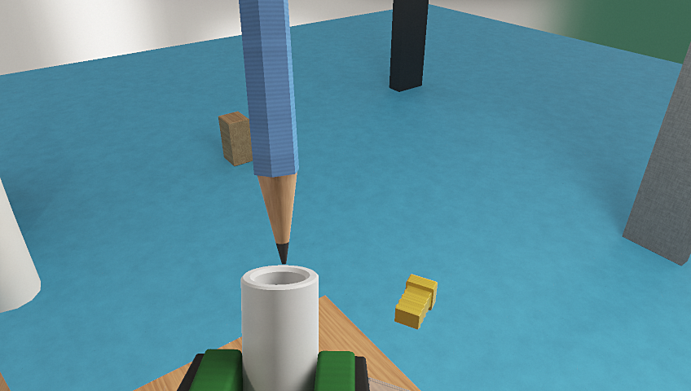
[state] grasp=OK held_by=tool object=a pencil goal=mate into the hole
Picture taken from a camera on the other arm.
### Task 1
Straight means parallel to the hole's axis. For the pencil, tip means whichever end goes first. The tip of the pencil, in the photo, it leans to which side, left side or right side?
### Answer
right

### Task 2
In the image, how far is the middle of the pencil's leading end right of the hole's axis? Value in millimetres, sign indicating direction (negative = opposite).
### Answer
1

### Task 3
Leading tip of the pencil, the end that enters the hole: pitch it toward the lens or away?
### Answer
Toward the lens

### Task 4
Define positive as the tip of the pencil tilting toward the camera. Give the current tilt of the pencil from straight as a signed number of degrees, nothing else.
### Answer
-7

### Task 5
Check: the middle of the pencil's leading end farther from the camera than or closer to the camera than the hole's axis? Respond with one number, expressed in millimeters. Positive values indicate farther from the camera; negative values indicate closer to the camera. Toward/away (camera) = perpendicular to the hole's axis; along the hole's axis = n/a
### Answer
-4

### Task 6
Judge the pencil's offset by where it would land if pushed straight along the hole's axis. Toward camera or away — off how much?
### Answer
4 mm toward the camera.

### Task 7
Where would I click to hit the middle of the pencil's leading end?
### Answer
(284, 263)

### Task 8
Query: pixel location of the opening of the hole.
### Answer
(280, 275)

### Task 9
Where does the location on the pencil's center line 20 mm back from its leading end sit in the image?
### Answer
(275, 154)

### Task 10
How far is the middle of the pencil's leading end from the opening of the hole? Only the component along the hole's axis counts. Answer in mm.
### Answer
3 mm

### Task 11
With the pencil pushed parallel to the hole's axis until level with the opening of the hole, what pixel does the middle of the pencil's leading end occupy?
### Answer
(284, 281)

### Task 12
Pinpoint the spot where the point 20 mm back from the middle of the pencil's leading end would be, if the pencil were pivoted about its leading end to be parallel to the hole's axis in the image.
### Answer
(283, 153)
